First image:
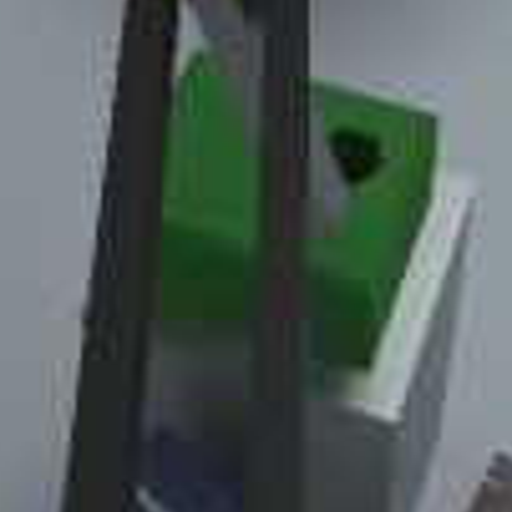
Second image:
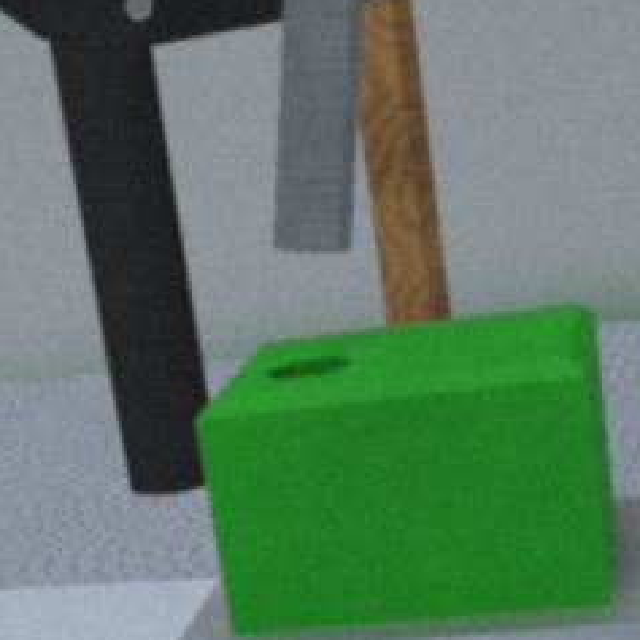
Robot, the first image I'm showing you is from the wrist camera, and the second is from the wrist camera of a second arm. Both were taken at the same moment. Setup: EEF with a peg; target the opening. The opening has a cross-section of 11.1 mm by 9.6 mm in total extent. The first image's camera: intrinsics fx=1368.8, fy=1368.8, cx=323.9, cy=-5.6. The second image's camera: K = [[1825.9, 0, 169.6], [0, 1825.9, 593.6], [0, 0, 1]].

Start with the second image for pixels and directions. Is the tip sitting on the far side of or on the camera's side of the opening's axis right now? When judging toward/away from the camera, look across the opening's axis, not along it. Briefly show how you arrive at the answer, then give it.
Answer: The second image: tip at [312, 249], opening at [308, 368]
The first image: tip at [317, 204], opening at [349, 156]
Let g be the gap along the axis, d the offset away from the second image's camera, and s the offset to the right in the second image
s ≈ 2.5 mm
In the second image it looks 14.1 mm out along the axis: 0.98 g + 0.19 d = 14.1
In the first image it looks -6.9 mm out along the axis: 0.54 g - 0.84 d + 0.11 s = -6.9
Solving: g = 11.3 mm, d = 15.8 mm
So: Far side
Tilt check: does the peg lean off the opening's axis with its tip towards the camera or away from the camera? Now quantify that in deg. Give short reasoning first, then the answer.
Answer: If it were straight, the peg would be seen about 82° from end-on
It's seen about 85° from end-on
Its tail end leans 85 - 82 = 3° away from the camera, so its tip points towards the camera
So: Towards, 3 deg
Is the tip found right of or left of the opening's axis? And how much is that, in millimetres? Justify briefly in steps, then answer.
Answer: Tip at [312, 249], opening at [308, 368]
Gap along the axis ≈ 11.3 mm
Pushed straight in, it lands at [325, 340]
Its miss has a component of 20.8 px right
Scale that way ≈ 8.4 px/mm
Offset = 20.8 / 8.4 = 2.5 mm
So: Right, 2.5 mm
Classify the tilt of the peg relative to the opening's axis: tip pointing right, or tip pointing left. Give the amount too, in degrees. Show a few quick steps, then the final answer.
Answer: Tip at [312, 249]
20 mm back along its center line: [320, 79]
If it were straight, that would be at [287, 81]
The difference has a component of 32.2 px right
At about 8.48 px/mm, that's 32.2 / 8.48 = 3.8 mm
Its tail end leans asin(3.8 / 20) = 11° that way, so its tip points left
So: Left, 11 deg
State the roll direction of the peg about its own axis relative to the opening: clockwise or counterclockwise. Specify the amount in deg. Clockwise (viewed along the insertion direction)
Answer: Counterclockwise, 20 deg
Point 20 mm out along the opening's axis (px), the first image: [349, 81]
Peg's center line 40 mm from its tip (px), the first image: [247, 43]
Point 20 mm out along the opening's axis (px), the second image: [282, 194]
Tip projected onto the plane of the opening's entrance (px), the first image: [318, 243]
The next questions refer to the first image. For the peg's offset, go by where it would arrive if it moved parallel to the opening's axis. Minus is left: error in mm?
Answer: -4.8 mm
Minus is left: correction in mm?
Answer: 4.8 mm
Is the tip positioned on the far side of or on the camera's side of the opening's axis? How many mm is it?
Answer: Camera's side, 15.2 mm
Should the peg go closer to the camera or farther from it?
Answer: Farther
